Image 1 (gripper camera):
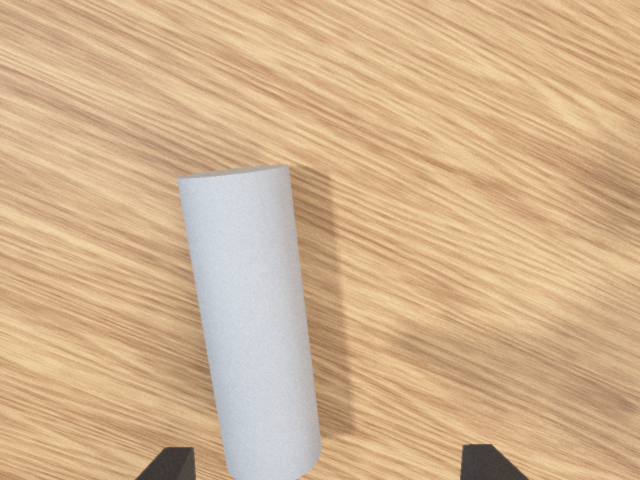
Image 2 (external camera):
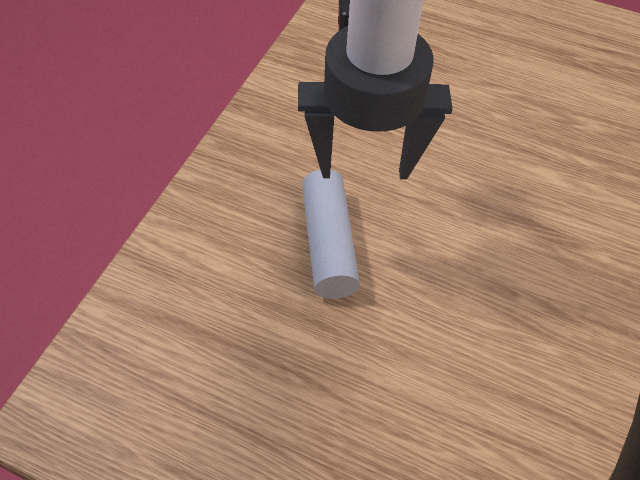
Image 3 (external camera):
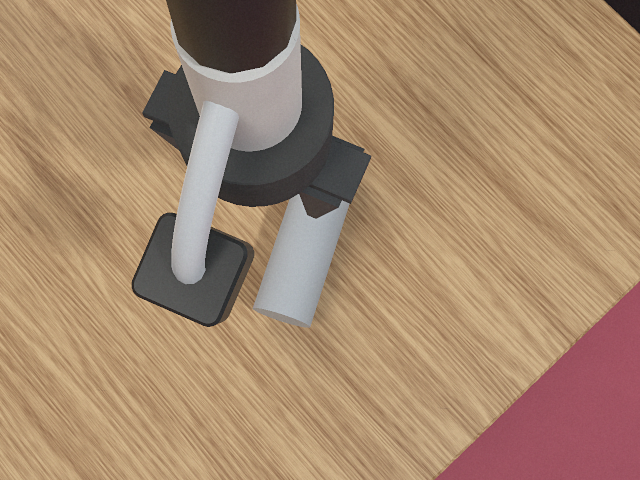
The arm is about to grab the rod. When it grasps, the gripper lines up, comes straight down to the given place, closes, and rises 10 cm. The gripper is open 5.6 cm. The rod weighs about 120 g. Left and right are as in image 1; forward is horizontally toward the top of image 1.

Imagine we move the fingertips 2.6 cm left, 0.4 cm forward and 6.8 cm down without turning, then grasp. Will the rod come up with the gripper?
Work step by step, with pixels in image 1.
Open fingertips: [169, 323] and [328, 322]
Their height above the table: 3.3 cm
Way in: clear.
The fingers overlap it by 0.6 cm from their tips.
They meet a corner or a slope.
That's too steep for friction to hold.
Answer: No

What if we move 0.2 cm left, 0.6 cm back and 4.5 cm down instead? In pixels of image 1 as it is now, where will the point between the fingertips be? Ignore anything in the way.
[317, 380]

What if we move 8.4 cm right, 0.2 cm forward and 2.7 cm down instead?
[636, 386]
